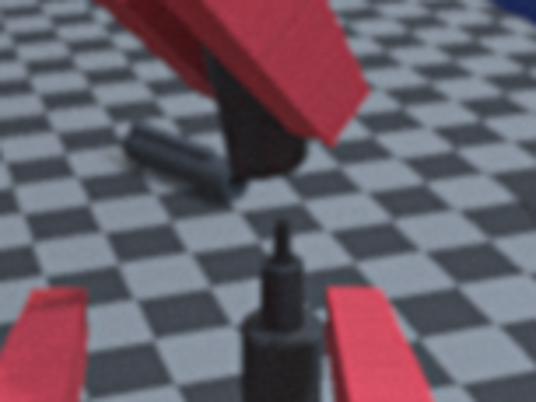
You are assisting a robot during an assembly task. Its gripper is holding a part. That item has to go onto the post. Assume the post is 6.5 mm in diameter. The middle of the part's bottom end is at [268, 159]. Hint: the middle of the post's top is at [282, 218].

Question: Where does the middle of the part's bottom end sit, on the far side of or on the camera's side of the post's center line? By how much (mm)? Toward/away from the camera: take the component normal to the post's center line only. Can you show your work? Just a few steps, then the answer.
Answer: Lower end at [268, 159], post at [282, 218]
Gap along the axis ≈ 10.2 mm
Pushed straight on, it lands at [268, 231]
Its miss has a component of 13.0 px towards the camera
Scale that way ≈ 3.46 px/mm
Offset = 13.0 / 3.46 = 3.8 mm
Answer: camera's side, 3.8 mm
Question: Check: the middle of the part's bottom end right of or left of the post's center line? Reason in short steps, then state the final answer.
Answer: Lower end at [268, 159], post at [282, 218]
Gap along the axis ≈ 10.2 mm
Pushed straight on, it lands at [268, 231]
Its miss has a component of 13.5 px left
Scale that way ≈ 7.72 px/mm
Offset = 13.5 / 7.72 = 1.7 mm
Answer: left
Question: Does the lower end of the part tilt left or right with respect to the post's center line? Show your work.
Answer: Lower end at [268, 159]
10 mm back along its center line: [255, 89]
If it were straight, that would be at [268, 82]
The difference has a component of 12.8 px left
At about 8.36 px/mm, that's 12.8 / 8.36 = 1.5 mm
Its rear end leans asin(1.5 / 10) = 9° that way, so its lower end points right
Answer: right
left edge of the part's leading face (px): [227, 164]
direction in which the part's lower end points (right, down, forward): [0.19, 0.79, 0.58]
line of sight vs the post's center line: 64 degrees
